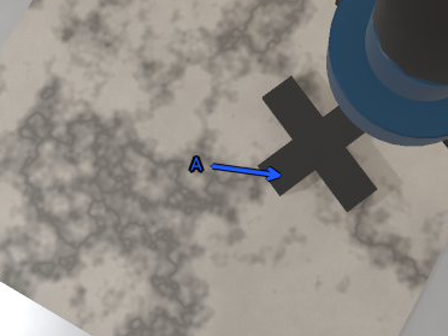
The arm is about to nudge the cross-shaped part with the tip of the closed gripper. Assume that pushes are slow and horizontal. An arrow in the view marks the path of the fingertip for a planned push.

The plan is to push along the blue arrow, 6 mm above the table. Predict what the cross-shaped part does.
It slides, and turns counterclockwise by about 15° (seen from above).
